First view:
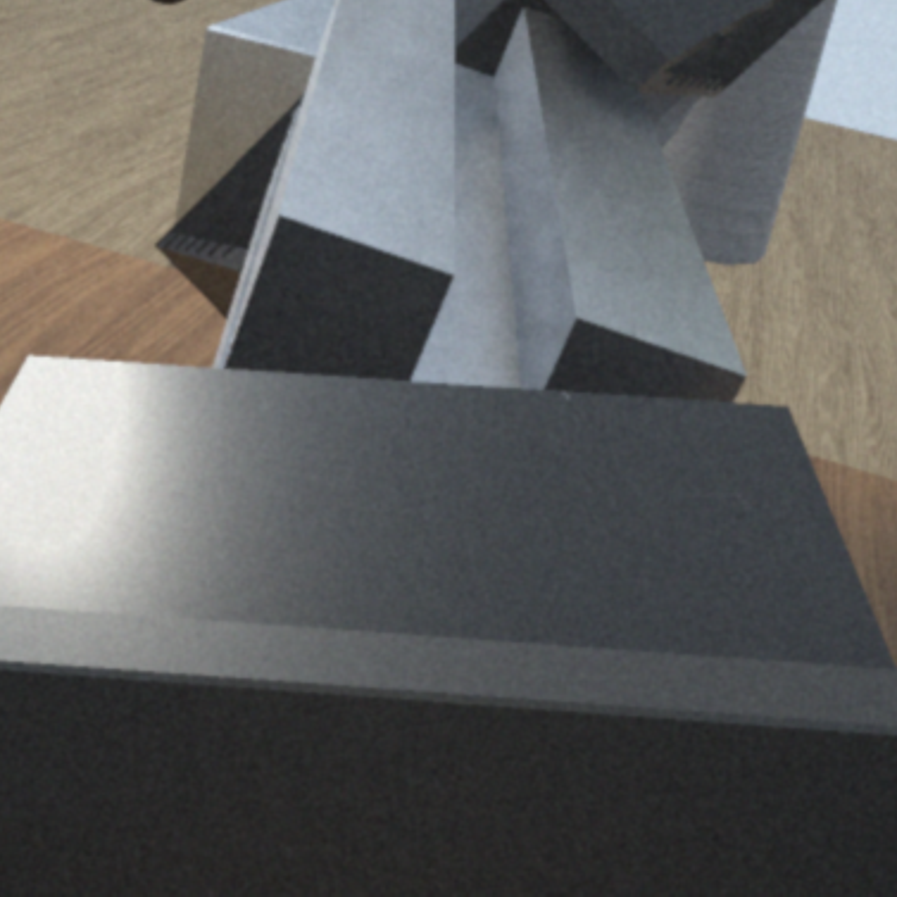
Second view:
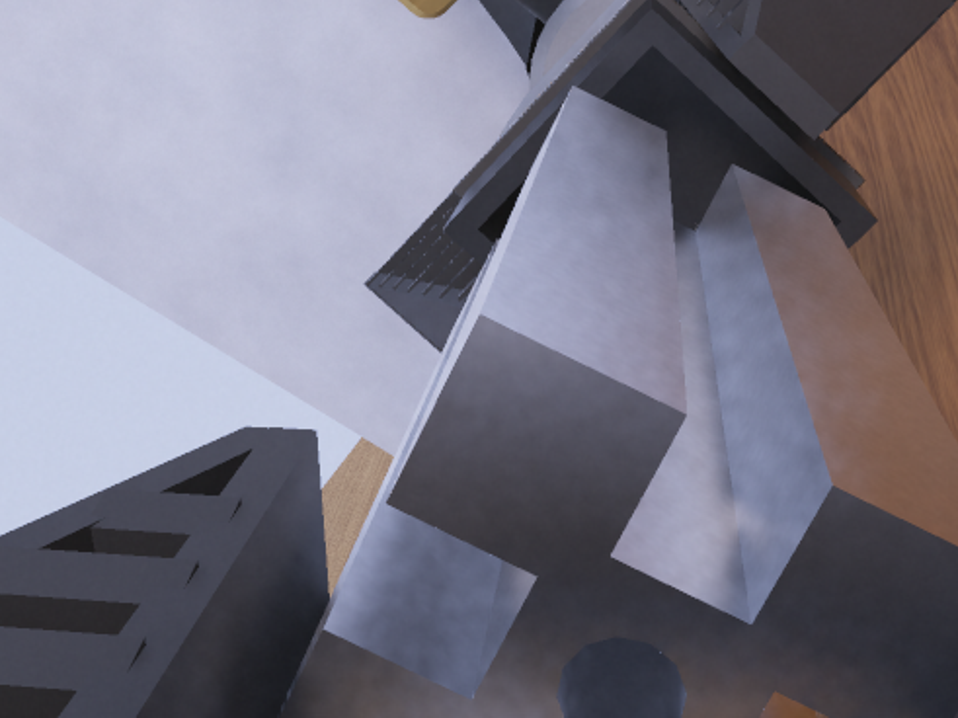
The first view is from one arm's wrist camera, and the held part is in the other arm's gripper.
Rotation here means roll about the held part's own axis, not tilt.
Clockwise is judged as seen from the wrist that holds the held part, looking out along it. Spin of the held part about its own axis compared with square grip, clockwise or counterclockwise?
Clockwise

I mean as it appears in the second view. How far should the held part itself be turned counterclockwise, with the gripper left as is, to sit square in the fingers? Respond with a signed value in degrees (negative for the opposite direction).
24
